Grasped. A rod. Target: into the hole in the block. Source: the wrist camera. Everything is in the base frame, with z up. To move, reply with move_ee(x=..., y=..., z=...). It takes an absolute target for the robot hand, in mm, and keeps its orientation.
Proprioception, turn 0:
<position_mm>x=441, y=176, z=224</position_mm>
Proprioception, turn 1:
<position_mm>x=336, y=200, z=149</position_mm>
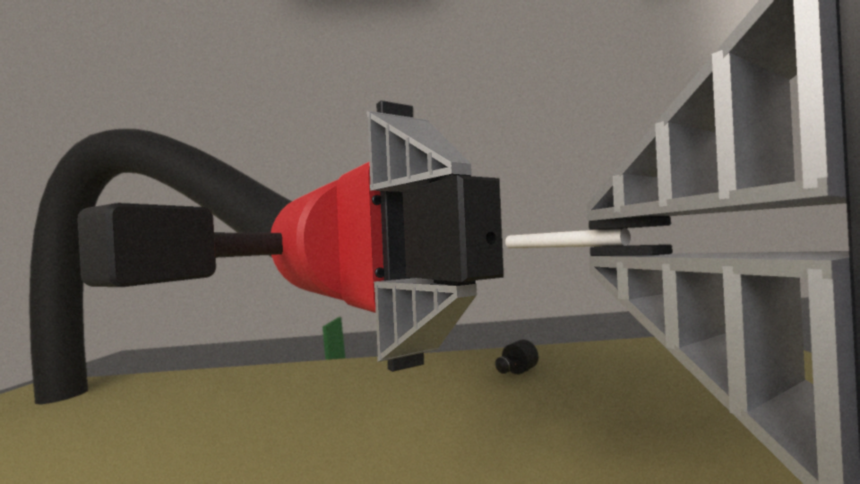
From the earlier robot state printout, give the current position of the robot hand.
x=336, y=200, z=149
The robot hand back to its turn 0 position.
move_ee(x=441, y=176, z=224)
